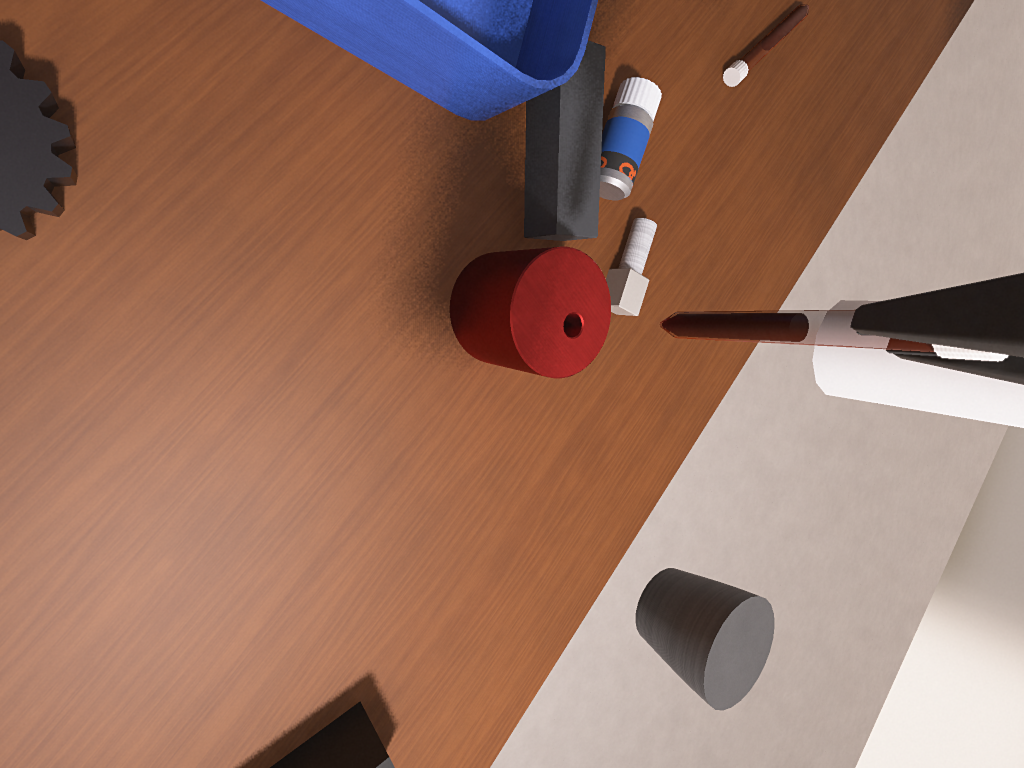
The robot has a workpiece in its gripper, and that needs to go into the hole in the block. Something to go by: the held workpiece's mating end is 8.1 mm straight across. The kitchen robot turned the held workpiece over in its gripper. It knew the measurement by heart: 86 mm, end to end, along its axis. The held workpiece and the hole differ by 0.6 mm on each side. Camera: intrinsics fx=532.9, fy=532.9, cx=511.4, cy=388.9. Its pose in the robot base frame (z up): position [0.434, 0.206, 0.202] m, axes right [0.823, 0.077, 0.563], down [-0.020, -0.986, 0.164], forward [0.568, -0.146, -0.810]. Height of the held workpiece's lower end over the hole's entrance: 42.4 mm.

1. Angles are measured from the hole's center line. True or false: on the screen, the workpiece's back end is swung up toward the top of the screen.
True
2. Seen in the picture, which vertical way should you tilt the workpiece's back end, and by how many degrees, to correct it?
Down, 2°
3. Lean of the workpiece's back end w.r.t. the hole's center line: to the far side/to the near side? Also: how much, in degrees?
9 degrees to the near side
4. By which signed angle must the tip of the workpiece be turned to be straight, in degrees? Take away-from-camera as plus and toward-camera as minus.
-9°
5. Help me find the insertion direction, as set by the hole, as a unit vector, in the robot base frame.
[0.00, 0.00, -1.00]
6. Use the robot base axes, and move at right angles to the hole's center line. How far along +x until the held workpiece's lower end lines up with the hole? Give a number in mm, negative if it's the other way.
0
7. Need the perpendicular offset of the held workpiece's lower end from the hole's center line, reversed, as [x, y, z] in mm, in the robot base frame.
[0.2, -3.1, 0.0]
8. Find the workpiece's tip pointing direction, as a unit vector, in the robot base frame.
[0.16, -0.04, -0.99]
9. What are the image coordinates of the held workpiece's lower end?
(662, 324)
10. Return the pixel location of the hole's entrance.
(573, 325)
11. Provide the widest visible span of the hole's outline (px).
24
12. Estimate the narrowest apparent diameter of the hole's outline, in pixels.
18
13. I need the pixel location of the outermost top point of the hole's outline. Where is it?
(574, 313)
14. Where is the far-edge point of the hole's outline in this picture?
(582, 326)
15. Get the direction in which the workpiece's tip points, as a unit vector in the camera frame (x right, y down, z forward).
[-0.43, -0.12, 0.89]
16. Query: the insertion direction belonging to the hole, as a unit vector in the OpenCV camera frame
[-0.56, -0.16, 0.81]
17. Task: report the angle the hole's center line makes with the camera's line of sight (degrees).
41
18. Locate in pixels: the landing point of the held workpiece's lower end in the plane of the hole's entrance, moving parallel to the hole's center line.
(574, 317)
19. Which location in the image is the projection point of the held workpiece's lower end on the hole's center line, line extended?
(661, 334)
